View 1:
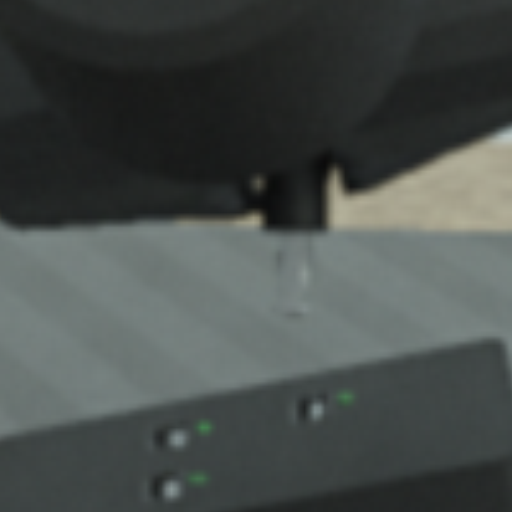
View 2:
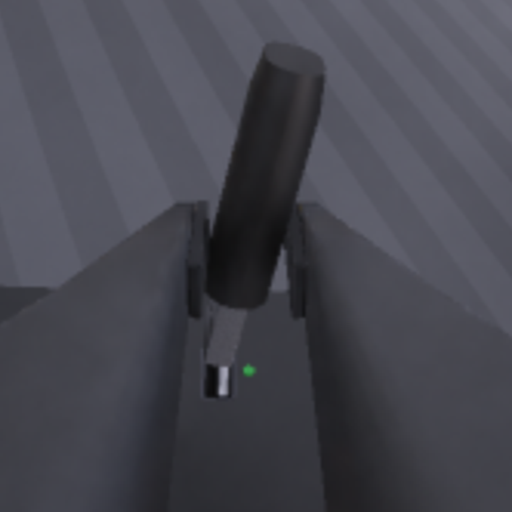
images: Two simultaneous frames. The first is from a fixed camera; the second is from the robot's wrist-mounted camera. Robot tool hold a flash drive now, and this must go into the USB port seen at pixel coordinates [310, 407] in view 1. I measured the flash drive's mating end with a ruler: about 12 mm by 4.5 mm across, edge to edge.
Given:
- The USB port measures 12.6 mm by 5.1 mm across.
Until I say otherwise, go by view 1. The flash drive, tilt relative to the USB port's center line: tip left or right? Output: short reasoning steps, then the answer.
Tip at (290, 313)
20 mm back along its center line: (296, 178)
If it were straight, that would be at (264, 183)
The difference has a component of 33.0 px right
At about 6.82 px/mm, that's 33.0 / 6.82 = 4.8 mm
Its rear end leans asin(4.8 / 20) = 14° that way, so its tip points left
Answer: Left

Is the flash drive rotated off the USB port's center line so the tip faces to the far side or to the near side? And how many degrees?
Near side, 12°

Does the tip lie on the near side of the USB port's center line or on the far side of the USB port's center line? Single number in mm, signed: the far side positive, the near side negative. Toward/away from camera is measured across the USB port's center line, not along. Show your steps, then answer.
View 1: tip at (290, 313), USB port at (310, 407)
View 2: tip at (217, 345), USB port at (218, 371)
Let g be the gap along the axis, d the offset away from view 1's camera, and s the offset to the right in view 1
s ≈ -0.2 mm
In view 1 it looks 14.4 mm out along the axis: 0.97 g + 0.24 d = 14.4
In view 2 it looks 4.3 mm out along the axis: 0.66 g + 0.75 d = 4.3
Solving: g = 17.2 mm, d = -9.4 mm
Answer: -9.4
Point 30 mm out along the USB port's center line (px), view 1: (272, 217)
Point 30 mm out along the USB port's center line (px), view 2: (215, 248)
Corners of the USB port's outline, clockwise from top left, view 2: (205, 346), (233, 346), (232, 397), (203, 397)
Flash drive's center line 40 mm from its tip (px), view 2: (277, 122)
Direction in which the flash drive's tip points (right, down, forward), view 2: [-0.23, 0.93, 0.29]
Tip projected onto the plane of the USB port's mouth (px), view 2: (219, 411)
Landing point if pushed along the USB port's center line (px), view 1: (312, 422)
